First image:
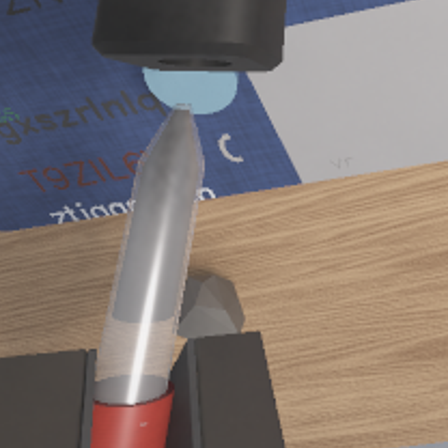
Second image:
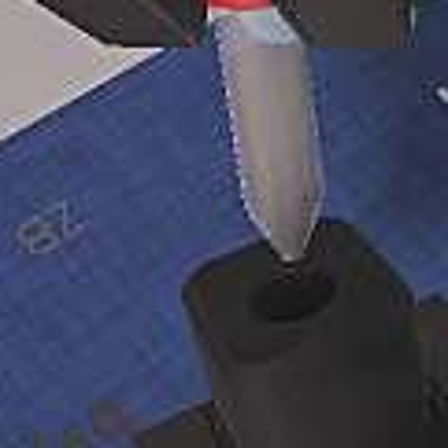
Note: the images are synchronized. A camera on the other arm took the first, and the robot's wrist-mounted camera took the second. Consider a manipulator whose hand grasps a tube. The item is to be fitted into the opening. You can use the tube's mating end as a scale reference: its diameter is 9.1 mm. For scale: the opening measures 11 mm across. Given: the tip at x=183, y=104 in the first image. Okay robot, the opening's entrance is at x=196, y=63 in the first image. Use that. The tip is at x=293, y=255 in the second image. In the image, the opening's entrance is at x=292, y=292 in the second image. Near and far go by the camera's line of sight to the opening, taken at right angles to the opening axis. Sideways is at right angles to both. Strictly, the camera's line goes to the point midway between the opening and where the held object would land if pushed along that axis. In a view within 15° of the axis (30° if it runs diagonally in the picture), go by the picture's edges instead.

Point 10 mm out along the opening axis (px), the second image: x=277, y=228

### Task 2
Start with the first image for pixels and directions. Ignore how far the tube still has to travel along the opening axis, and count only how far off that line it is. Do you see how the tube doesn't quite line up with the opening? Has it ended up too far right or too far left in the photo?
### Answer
It's ended up too far left.

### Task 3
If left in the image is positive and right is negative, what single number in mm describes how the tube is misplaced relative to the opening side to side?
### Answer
+1.1 mm

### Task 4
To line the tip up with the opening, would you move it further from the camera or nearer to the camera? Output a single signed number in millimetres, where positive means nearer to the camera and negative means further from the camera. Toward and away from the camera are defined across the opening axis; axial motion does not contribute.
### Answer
-0.8

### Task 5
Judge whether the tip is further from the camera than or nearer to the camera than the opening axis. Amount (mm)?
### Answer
0.8 mm nearer

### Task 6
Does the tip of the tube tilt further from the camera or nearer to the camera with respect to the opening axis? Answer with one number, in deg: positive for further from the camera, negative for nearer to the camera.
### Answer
1
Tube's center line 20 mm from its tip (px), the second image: x=273, y=114

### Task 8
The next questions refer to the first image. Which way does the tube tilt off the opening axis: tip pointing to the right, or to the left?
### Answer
Right
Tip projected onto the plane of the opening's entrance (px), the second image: x=302, y=294
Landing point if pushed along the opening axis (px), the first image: x=188, y=62

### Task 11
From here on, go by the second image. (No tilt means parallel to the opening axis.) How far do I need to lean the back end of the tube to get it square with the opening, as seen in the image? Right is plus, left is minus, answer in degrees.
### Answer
-4°

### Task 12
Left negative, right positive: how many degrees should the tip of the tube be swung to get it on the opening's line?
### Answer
4°
